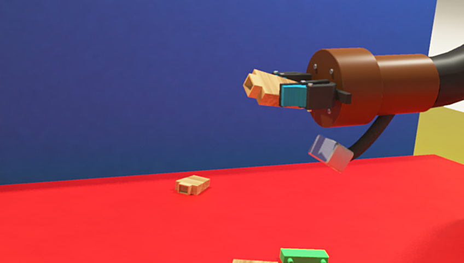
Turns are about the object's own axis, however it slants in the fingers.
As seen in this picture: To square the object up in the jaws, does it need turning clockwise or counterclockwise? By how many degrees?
Counterclockwise, 28 degrees
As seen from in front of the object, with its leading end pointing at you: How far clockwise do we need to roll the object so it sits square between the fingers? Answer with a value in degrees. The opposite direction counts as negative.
-28
